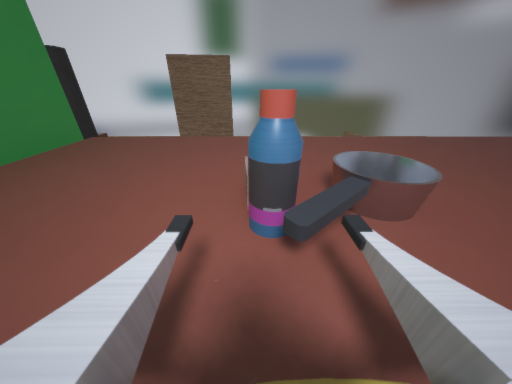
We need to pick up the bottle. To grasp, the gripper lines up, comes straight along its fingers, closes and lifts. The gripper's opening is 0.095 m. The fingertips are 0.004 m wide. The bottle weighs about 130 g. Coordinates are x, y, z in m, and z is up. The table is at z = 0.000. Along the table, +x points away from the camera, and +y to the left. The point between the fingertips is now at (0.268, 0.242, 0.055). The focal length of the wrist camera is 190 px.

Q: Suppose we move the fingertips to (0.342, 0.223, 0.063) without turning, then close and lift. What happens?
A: It's held firmly, and lifts cleanly.

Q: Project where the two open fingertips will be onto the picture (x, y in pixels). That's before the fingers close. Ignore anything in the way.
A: (234, 166) and (333, 166)

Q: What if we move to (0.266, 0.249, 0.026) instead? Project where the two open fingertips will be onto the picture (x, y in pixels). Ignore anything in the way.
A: (187, 254) and (323, 253)

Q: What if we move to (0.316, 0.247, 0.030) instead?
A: (207, 210) and (310, 209)
